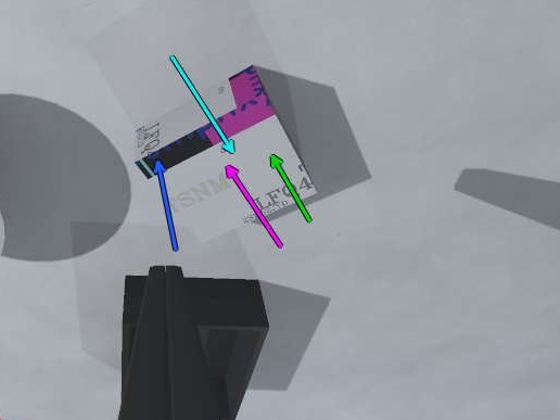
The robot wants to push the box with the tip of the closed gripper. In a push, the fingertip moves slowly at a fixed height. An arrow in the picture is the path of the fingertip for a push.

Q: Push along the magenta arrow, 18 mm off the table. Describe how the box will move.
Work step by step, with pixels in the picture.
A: The push goes from (280, 245) to (228, 167).
In the picture, it goes mostly up.
The center of mass is at (224, 160). Projected to the push's height, it's at (225, 165).
The push's line passes through the center of mass.
Pushing up, through the center of mass, slides it with almost no turn.
Answer: It slides along with almost no turn.
